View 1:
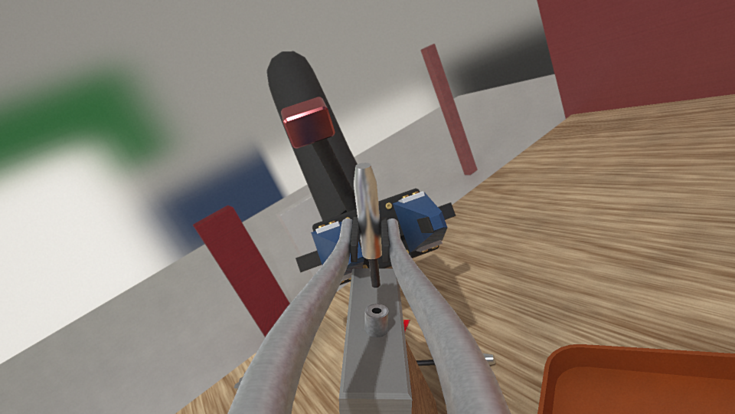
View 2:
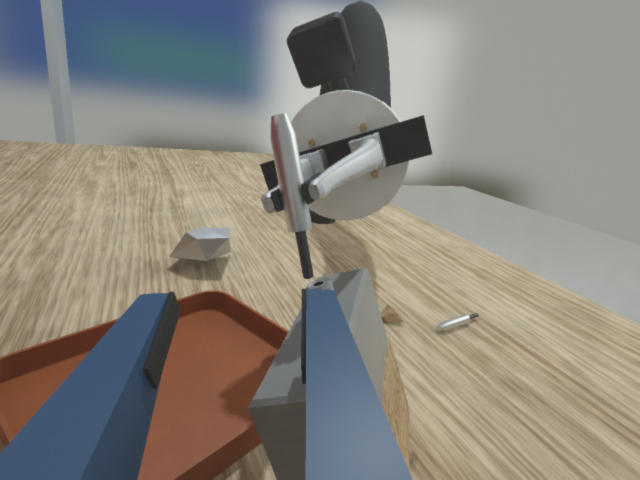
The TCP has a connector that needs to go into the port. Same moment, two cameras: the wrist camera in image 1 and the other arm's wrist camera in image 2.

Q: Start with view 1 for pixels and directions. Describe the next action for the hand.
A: Swing the connector's rear end 5° right and 7° to the far side, pivoting on its tip. Move the connector 9 mm to the near side. Then slide it straight in.

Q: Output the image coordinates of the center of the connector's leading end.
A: (376, 285)

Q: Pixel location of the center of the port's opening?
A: (376, 310)

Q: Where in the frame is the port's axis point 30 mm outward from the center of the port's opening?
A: (377, 248)

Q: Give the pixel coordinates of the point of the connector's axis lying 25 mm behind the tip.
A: (371, 239)

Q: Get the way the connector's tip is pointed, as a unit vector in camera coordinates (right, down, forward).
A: [0.09, 0.88, 0.47]

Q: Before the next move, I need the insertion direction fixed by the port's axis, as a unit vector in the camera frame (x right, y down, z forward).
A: [0.00, 0.93, 0.36]

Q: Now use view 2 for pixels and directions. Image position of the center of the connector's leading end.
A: (308, 278)

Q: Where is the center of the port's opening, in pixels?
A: (318, 283)

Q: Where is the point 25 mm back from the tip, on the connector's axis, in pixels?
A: (296, 210)

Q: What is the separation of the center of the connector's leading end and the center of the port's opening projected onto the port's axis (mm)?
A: 6 mm

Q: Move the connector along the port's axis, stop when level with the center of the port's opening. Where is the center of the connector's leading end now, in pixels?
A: (313, 293)

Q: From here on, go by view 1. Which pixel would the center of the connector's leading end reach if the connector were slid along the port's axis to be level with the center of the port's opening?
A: (375, 298)
